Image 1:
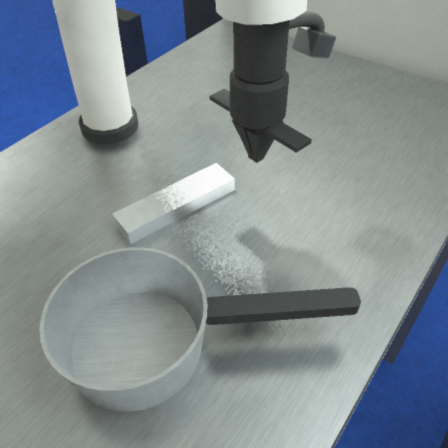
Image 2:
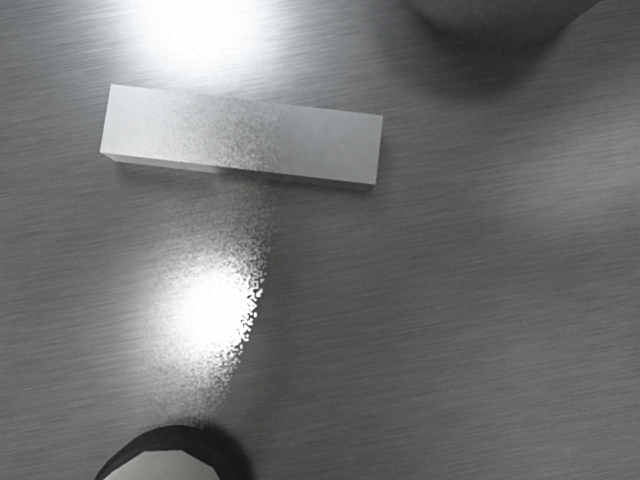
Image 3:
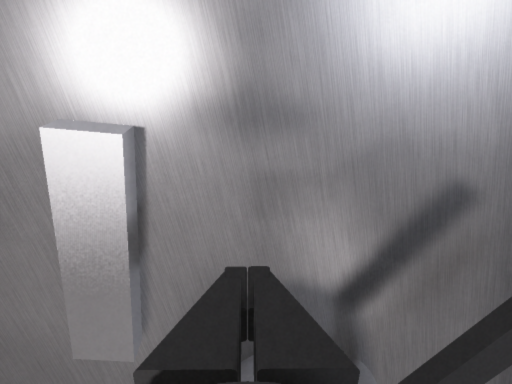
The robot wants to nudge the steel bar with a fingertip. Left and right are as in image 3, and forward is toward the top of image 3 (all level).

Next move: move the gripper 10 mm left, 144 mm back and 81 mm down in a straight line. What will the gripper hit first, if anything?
The pan
